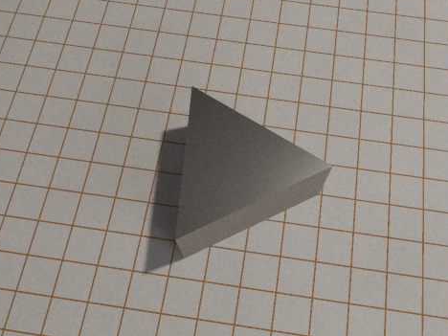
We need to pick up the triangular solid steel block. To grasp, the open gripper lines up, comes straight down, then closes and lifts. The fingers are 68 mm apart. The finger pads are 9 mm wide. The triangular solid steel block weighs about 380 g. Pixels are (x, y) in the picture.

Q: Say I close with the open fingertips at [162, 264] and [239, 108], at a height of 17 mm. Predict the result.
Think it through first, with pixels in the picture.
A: Way in: clear.
The fingers overlap it by 15 mm from their tips.
Width at the pads: 52 mm
Once gripped, the pads press on it about 5° from head-on.
Weight: about 380 g
Center of mass: [233, 176], 13 mm horizontally from the middle of where it's gripped
The pads can hold that.
Answer: It's held firmly, and lifts cleanly.
